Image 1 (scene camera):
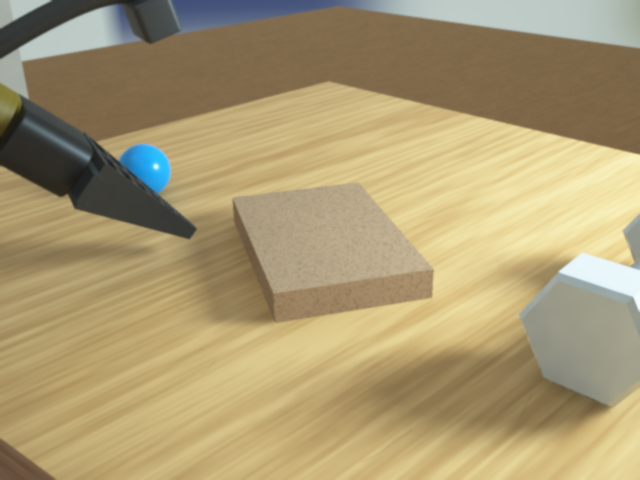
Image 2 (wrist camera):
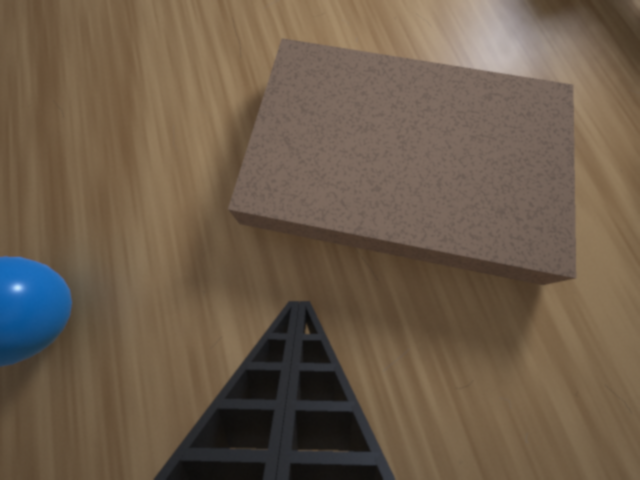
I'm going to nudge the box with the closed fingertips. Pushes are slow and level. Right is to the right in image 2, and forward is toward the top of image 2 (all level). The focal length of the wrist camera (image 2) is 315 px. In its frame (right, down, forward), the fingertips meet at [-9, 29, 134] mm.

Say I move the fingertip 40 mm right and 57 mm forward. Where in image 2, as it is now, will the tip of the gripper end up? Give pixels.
[385, 185]

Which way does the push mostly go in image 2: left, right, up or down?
up

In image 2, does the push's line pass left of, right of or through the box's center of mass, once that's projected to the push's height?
Through it

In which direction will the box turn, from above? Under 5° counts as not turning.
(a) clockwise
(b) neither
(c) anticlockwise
b

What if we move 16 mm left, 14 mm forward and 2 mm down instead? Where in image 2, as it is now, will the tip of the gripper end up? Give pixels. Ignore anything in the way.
[265, 276]
